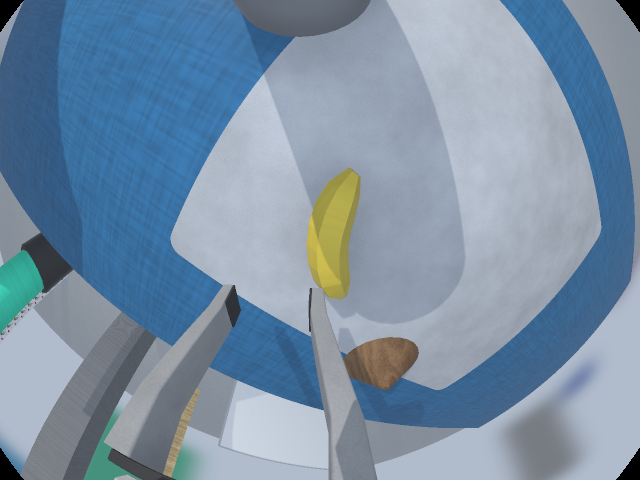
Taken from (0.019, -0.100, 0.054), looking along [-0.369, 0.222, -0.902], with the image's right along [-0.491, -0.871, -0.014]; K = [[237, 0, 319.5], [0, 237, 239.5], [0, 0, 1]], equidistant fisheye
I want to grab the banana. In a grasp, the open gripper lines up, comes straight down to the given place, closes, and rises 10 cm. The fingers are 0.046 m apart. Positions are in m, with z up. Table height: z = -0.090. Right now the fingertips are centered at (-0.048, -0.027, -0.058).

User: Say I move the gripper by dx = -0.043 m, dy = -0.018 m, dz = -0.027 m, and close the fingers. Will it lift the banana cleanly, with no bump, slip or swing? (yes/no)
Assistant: no

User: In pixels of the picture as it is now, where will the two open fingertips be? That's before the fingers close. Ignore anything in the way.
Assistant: (301, 306) and (361, 306)

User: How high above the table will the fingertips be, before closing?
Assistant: 0.005 m

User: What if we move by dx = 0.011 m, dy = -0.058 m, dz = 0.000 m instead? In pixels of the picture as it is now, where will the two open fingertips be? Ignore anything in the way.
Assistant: (307, 244) and (392, 245)

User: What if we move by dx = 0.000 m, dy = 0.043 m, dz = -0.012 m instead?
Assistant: (203, 306) and (260, 311)

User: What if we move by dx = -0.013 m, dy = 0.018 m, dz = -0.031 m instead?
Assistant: (242, 292) and (300, 295)

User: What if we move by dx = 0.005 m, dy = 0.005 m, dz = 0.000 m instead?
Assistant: (228, 295) and (299, 299)

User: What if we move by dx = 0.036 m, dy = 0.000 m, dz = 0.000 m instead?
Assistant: (202, 254) and (276, 256)

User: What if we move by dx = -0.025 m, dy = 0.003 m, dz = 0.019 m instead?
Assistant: (251, 346) and (325, 349)
